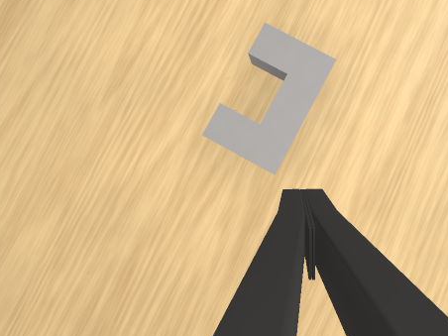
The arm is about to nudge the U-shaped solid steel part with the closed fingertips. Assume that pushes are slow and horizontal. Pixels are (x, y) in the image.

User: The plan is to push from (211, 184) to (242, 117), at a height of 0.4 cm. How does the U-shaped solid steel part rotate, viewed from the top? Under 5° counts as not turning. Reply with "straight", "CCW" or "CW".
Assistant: CW
